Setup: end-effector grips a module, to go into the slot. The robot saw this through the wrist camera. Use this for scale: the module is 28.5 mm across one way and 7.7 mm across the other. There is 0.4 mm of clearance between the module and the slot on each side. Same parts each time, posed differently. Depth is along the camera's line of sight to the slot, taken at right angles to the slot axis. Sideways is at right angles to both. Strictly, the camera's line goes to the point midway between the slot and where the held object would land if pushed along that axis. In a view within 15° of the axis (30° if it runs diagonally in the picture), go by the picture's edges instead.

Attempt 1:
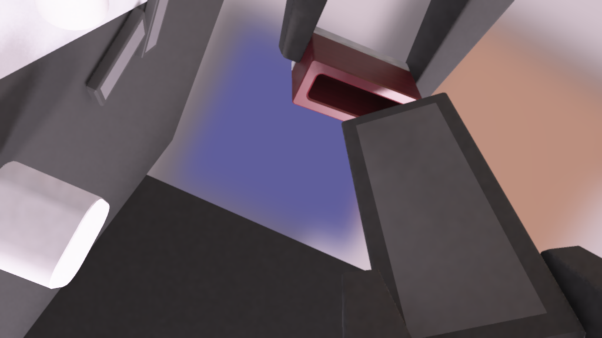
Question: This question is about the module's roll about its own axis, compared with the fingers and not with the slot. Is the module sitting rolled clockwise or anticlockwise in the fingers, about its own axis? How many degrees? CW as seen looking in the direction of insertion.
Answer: 16 degrees anticlockwise
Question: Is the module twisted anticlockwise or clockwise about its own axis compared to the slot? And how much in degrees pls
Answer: 41 degrees anticlockwise
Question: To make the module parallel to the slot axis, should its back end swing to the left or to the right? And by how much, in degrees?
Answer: 1 degree left
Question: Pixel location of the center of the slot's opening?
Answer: (358, 102)

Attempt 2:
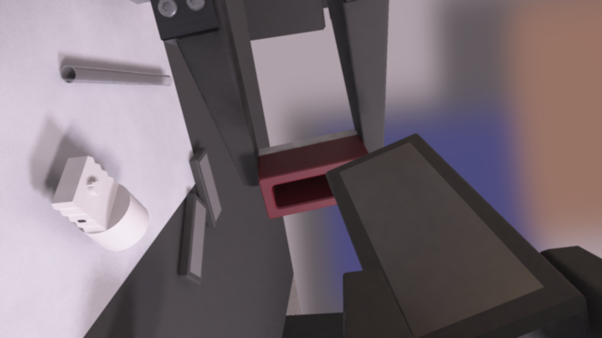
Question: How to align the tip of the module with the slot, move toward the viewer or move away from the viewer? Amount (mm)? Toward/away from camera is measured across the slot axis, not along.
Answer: 6.6 mm away
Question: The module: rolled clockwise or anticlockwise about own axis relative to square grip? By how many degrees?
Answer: 19 degrees anticlockwise
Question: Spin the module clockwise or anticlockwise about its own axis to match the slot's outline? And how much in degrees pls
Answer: 12 degrees clockwise
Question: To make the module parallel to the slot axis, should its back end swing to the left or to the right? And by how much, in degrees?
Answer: 2 degrees left
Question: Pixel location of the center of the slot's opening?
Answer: (318, 188)

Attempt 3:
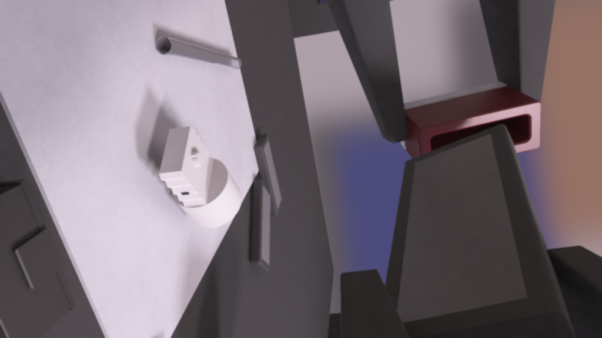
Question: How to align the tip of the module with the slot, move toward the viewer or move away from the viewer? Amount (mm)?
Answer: 6.3 mm away
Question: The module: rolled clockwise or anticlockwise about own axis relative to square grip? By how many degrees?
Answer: 29 degrees anticlockwise
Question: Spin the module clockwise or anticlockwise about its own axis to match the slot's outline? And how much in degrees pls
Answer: 19 degrees clockwise
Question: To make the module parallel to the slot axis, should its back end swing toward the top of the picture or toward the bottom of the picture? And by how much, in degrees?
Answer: 16 degrees up
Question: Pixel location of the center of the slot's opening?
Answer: (480, 138)

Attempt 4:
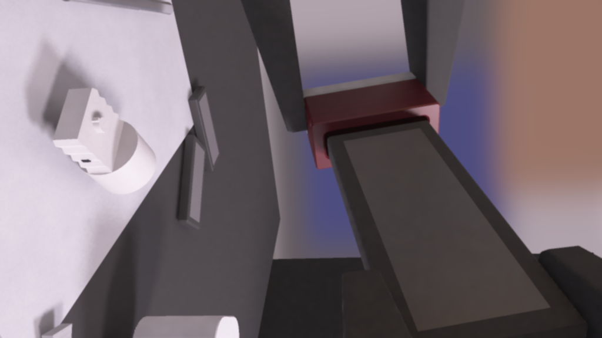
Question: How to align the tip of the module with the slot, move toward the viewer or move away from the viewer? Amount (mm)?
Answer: 0.1 mm toward
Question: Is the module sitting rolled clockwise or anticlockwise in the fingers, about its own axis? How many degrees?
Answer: 5 degrees anticlockwise
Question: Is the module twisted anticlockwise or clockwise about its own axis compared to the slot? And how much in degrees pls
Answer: 0 degrees
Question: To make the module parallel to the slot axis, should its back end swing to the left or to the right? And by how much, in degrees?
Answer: 0 degrees
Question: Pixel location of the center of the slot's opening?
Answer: (376, 137)

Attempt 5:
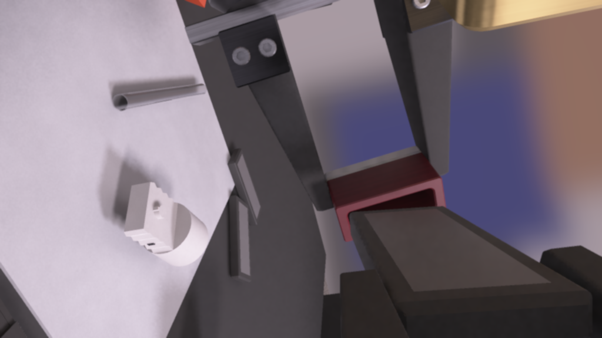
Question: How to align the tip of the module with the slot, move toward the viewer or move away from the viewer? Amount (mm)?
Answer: 6.1 mm away
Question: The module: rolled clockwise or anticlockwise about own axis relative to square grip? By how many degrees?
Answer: 1 degree clockwise
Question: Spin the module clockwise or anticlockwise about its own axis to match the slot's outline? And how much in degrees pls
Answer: 13 degrees anticlockwise
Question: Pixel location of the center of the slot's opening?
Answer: (392, 210)

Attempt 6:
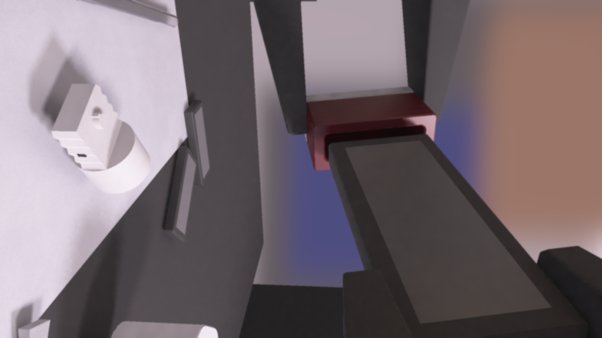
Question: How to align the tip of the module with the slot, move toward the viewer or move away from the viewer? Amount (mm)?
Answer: 0.0 mm
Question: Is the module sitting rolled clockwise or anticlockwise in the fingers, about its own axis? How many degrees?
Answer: 0 degrees
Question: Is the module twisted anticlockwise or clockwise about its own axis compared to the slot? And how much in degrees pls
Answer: 0 degrees
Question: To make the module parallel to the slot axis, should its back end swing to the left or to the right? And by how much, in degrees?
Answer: 0 degrees
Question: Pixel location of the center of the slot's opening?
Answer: (374, 143)
